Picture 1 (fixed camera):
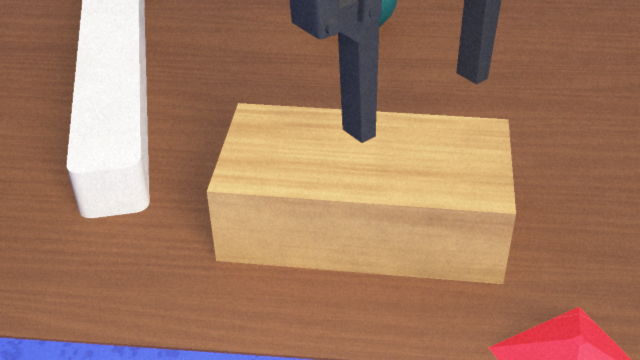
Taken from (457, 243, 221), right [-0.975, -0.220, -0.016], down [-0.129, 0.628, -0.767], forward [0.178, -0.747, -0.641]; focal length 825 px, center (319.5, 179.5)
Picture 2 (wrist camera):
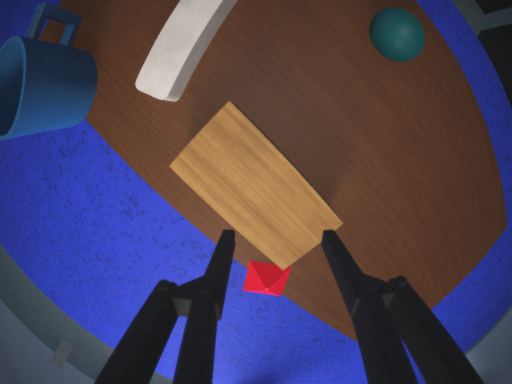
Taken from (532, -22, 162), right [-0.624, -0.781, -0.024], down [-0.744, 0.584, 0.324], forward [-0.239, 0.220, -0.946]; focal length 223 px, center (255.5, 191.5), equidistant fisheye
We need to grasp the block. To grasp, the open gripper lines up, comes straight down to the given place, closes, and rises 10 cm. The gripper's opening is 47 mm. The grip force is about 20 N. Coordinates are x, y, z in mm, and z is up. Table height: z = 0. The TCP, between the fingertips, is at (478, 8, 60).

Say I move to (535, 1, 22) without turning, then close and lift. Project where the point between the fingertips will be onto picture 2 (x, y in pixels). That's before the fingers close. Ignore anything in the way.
(229, 137)

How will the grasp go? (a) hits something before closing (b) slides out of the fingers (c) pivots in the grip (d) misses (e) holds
a
